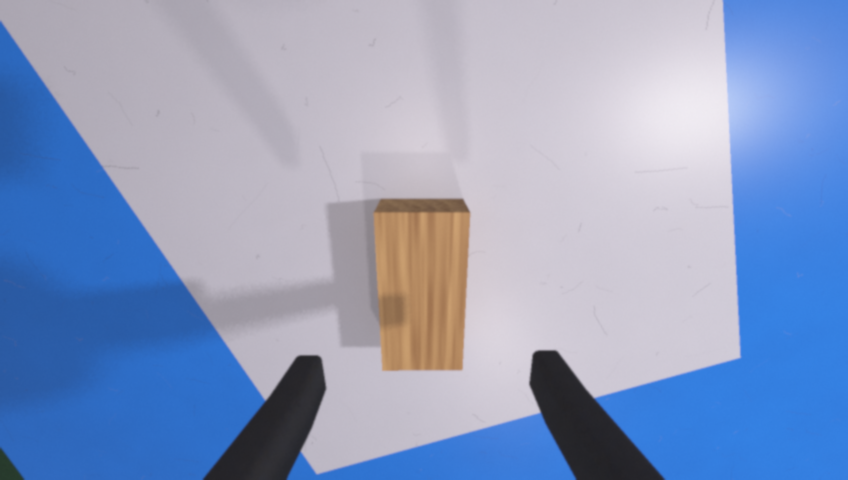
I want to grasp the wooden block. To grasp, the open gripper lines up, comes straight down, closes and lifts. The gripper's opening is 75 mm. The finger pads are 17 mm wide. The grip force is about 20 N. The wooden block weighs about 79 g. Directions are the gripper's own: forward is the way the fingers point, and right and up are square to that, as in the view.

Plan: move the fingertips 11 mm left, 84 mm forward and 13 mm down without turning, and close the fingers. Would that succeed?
Yes
